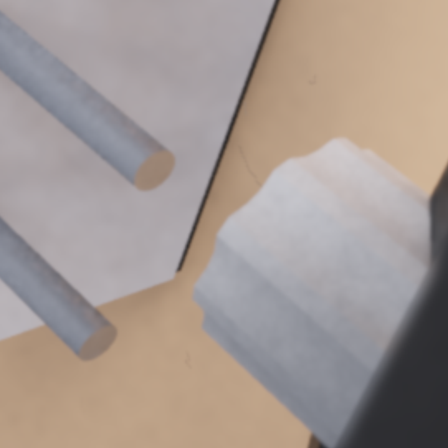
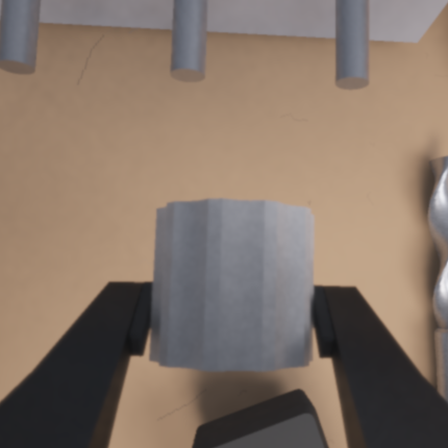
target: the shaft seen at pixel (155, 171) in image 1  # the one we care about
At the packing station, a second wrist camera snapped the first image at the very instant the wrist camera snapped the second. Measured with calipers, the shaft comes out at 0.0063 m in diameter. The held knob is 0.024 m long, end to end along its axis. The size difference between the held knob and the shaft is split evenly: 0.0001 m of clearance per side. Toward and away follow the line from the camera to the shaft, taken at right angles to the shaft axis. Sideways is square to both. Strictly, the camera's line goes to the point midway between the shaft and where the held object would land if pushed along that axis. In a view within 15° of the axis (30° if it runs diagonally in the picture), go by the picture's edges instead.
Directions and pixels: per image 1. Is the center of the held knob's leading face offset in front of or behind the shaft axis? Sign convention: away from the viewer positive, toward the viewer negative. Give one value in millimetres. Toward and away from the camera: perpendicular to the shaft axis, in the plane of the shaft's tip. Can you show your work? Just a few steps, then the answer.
Image 1: leading end at (290, 238), shaft at (155, 171)
Image 2: leading end at (236, 212), shaft at (187, 75)
Let g be the gap along the axis, d the offset away from image 1's camera, and s the offset downward in image 1
s ≈ -4.0 mm
In image 1 it looks 15.2 mm out along the axis: 0.82 g + 0.57 d + 0.01 s = 15.2
In image 2 it looks 8.9 mm across the axis (right is positive): -0.52 d - 0.85 s = 8.9
Solving: g = 25.9 mm, d = -10.6 mm
Answer: -10.6
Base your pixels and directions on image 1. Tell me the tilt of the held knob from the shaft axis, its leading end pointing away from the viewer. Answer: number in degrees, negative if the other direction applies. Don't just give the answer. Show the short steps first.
If it were straight, the held knob would be seen about 65° from end-on
It's seen about 64° from end-on
Its back end leans 65 - 64 = 1° toward the viewer, so its leading end points away from the viewer
Answer: 1
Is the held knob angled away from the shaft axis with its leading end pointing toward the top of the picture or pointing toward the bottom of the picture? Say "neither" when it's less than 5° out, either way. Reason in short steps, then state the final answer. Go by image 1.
Leading end at (290, 238)
10 mm back along its center line: (356, 294)
If it were straight, that would be at (357, 293)
The difference has a component of 1.1 px toward the bottom of the picture
At about 9.67 px/mm, that's 1.1 / 9.67 = 0.1 mm
Its back end leans asin(0.1 / 10) = 1° that way, so its leading end points toward the top of the picture
Answer: neither
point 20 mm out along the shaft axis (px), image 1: (262, 261)
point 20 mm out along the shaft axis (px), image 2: (183, 183)
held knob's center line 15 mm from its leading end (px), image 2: (233, 303)
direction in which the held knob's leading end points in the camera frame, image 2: [0.02, -0.99, 0.14]
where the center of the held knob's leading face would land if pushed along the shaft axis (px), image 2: (240, 64)
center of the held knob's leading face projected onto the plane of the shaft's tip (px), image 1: (137, 113)
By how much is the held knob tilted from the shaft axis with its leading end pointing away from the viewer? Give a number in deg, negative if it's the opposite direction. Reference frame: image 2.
1
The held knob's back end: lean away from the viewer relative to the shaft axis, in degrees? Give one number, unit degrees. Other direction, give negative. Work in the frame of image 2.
-1
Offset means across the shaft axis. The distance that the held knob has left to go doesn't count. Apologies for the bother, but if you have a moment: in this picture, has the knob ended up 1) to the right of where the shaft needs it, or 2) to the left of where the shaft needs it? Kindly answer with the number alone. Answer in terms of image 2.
1
